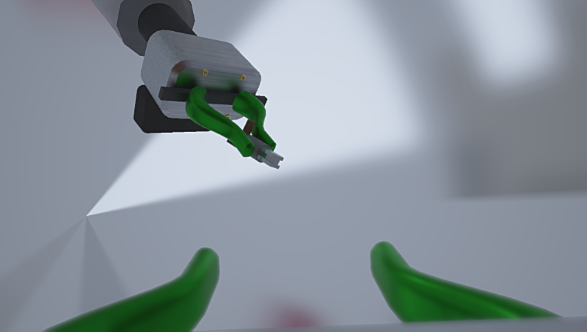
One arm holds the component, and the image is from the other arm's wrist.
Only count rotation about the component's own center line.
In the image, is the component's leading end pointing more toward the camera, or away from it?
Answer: Toward
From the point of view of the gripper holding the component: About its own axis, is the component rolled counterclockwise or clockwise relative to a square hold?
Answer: Counterclockwise
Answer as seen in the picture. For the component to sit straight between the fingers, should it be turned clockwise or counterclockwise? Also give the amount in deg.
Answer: 17 degrees counterclockwise
